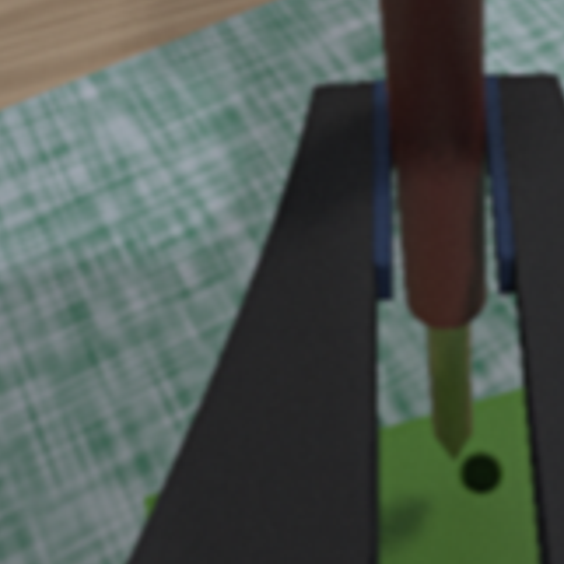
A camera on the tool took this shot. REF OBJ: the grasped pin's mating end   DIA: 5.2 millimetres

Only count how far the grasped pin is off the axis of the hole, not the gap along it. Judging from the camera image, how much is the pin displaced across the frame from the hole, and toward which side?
3.4 mm toward the left
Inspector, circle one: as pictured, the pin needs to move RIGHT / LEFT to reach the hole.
Right
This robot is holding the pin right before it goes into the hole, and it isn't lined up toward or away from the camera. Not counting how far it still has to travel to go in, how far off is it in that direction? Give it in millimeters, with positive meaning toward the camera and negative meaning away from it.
+1.7 mm
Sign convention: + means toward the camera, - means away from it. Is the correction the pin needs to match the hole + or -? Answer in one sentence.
The correction is -.
